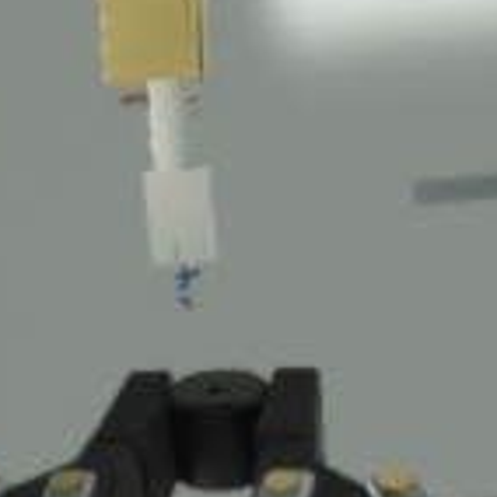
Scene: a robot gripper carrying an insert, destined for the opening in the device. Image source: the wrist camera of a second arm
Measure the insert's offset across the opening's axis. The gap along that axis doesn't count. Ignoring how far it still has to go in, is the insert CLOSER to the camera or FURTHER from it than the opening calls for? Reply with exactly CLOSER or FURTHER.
CLOSER
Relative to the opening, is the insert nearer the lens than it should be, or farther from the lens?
Nearer
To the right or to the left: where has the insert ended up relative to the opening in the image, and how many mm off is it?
To the left, 2.8 mm
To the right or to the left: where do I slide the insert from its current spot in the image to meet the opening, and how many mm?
To the right, 2.8 mm
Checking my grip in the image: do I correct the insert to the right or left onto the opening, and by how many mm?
Right, 2.8 mm
